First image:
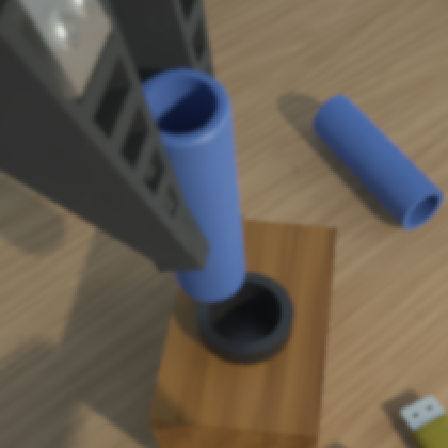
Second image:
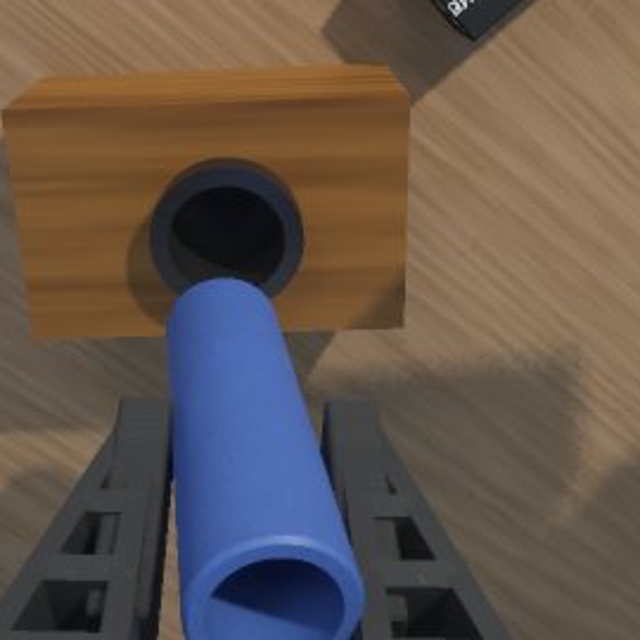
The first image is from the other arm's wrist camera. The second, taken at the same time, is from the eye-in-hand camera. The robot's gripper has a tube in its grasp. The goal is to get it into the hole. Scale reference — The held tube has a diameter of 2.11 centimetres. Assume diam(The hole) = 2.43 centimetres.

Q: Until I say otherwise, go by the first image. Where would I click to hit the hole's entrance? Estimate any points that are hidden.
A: (244, 311)
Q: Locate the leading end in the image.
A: (210, 271)
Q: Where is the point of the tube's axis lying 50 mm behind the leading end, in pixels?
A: (190, 162)
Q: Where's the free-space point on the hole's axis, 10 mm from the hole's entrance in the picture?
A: (244, 293)
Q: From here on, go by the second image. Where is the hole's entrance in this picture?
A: (226, 241)
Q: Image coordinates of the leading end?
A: (222, 328)
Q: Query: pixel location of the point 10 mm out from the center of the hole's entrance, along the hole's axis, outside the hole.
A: (225, 261)
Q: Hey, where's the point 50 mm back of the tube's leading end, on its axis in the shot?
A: (254, 505)
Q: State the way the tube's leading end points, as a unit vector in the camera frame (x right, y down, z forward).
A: [-0.10, -0.34, 0.93]
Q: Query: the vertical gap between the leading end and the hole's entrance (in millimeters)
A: 19.0 mm
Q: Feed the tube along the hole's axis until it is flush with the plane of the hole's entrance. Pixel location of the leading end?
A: (225, 286)
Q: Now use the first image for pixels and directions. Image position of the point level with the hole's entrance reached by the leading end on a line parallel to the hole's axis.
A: (214, 306)
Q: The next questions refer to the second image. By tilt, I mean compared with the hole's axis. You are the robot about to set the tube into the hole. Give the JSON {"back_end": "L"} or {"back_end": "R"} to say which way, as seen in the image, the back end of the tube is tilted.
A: {"back_end": "R"}
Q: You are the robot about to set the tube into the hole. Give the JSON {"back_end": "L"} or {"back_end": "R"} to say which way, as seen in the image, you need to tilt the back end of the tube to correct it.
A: {"back_end": "L"}
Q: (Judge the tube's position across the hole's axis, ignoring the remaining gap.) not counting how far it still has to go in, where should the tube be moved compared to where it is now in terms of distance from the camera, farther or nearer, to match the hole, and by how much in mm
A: nearer, 10.1 mm
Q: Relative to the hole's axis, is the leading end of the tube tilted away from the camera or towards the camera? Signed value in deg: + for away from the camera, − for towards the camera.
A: 1
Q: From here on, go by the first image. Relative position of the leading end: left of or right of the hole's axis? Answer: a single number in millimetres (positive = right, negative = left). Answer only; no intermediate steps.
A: -9.7
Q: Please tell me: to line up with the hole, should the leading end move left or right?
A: Right
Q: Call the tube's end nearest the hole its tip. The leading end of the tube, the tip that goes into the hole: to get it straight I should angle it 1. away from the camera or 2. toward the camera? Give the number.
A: 2
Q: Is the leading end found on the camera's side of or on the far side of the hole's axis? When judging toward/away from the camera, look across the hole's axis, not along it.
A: Far side
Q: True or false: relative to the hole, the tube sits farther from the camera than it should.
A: True
